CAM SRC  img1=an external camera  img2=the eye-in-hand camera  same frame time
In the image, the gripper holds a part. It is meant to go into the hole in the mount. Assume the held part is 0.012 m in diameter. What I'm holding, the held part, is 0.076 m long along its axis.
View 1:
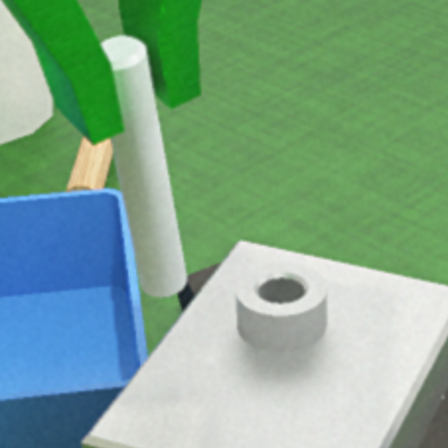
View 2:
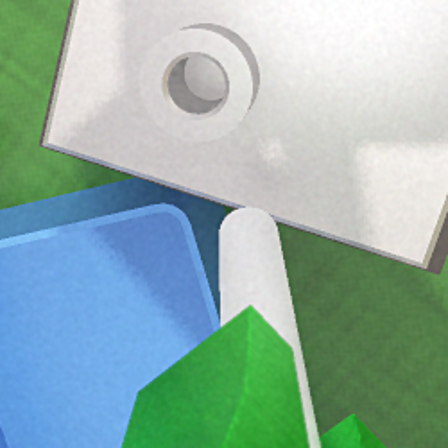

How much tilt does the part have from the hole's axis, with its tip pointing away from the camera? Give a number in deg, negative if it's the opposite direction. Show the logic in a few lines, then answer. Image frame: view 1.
If it were straight, the part would be seen about 55° from end-on
It's seen about 46° from end-on
Its tail end leans 55 - 46 = 9° toward the camera, so its tip points away from the camera
Answer: 9

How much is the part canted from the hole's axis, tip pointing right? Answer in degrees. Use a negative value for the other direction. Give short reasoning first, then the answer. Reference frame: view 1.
Tip at (164, 284)
50 mm back along its center line: (135, 136)
If it were straight, that would be at (153, 116)
The difference has a component of 17.5 px left
At about 4.19 px/mm, that's 17.5 / 4.19 = 4.2 mm
Its tail end leans asin(4.2 / 50) = 5° that way, so its tip points right
Answer: 5

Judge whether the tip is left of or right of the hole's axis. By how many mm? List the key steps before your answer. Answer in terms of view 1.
Tip at (164, 284), hole at (281, 287)
Gap along the axis ≈ 8.0 mm
Pushed straight in, it lands at (165, 309)
Its miss has a component of 116.1 px left
Scale that way ≈ 3.8 px/mm
Offset = 116.1 / 3.8 = 30.6 mm
Answer: 30.6 mm left

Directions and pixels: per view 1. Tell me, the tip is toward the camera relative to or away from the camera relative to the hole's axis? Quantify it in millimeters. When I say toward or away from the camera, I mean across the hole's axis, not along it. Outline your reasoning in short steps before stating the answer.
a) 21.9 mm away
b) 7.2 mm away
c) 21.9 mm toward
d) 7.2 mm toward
View 1: tip at (164, 284), hole at (281, 287)
View 2: tip at (248, 232), hole at (195, 86)
Let g be the gap along the axis, d the offset away from view 1's camera, and s the offset to the right in view 1
s ≈ -30.5 mm
In view 1 it looks 1.5 mm out along the axis: 0.81 g + 0.58 d + 0.03 s = 1.5
In view 2 it looks 10.7 mm out along the axis: 0.26 g + 0.84 d - 0.48 s = 10.7
Solving: g = 8.1 mm, d = -7.2 mm
Answer: d

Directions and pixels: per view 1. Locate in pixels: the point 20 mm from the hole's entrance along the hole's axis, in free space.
(280, 225)

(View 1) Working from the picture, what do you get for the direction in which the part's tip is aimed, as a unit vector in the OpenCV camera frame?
[0.09, 0.76, 0.64]

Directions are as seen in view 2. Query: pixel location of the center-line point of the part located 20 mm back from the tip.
(253, 276)

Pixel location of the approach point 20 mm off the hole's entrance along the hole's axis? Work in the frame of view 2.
(173, 104)

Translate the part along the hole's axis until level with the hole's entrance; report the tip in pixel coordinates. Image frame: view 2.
(253, 219)

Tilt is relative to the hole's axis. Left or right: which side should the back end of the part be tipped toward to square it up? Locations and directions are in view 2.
Left
